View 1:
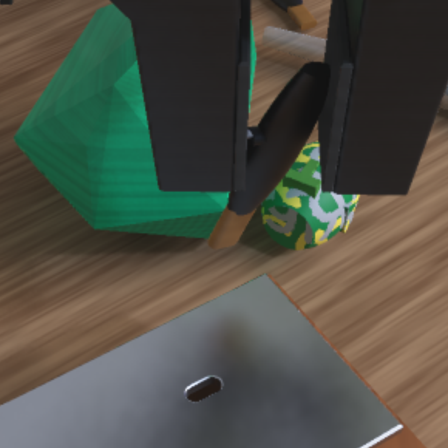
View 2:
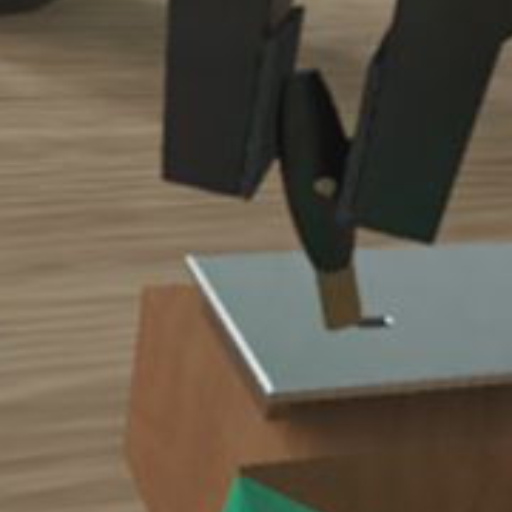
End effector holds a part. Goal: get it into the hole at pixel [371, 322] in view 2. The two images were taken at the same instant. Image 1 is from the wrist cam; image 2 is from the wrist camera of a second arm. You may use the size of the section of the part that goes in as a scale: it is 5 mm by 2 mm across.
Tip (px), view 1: [221, 242]
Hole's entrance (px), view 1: [203, 388]
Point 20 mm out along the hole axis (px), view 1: [204, 298]
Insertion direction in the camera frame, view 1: [0.00, 0.55, 0.83]
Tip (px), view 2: [344, 324]
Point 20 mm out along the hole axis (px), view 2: [400, 190]
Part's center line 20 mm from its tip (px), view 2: [316, 170]
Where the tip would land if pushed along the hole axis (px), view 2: [330, 391]
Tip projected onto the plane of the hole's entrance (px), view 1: [220, 286]
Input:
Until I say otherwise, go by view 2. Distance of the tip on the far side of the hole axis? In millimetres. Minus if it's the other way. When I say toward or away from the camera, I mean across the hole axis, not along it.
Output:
-19.0
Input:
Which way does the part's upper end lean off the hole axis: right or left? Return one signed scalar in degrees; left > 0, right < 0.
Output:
20
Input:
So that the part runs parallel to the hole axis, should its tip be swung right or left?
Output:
Left
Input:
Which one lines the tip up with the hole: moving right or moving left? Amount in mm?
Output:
3.2 mm right
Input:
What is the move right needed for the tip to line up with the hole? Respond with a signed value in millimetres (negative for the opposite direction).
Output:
3.2
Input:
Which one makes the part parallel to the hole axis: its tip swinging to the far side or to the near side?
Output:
Far side
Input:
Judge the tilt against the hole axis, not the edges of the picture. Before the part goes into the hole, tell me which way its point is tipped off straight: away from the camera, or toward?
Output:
Toward
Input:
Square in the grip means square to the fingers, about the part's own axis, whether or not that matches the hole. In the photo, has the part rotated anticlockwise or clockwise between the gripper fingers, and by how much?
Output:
It has rotated 32° anticlockwise between the fingers.
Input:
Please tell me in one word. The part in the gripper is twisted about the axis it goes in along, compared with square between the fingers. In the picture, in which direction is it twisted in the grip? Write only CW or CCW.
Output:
CCW
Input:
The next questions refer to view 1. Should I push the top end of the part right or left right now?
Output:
Left
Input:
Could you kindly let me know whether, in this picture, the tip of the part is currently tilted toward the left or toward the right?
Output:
The tip is tilted toward the left.
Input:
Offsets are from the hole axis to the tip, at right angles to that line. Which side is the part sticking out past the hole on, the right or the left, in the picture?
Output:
right
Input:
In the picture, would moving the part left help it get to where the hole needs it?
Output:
Yes
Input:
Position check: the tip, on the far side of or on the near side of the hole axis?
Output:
Far side
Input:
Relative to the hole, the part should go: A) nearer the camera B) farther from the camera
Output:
A
